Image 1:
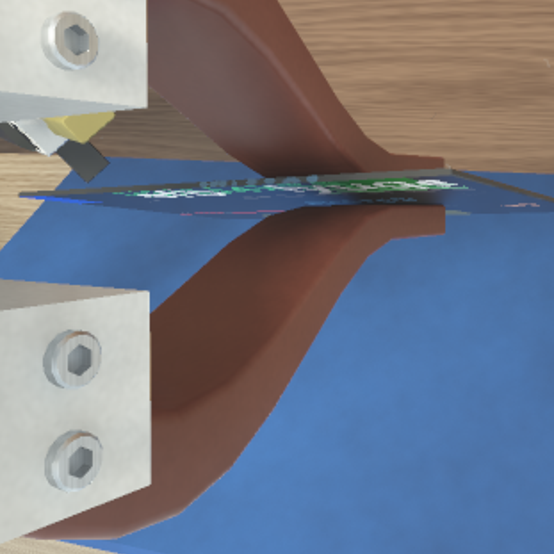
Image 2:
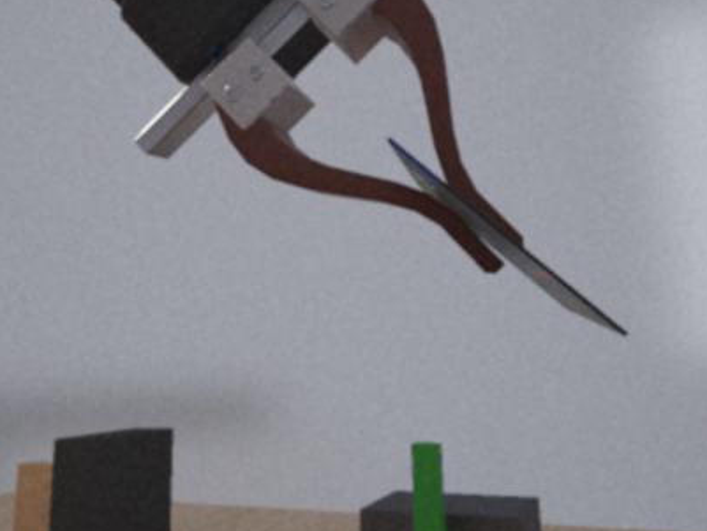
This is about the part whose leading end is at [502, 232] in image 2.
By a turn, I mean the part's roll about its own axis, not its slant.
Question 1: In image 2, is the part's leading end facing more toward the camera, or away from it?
toward
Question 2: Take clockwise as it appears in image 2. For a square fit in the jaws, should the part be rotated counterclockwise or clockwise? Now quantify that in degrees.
clockwise, 6 degrees
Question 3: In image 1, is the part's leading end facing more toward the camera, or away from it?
away
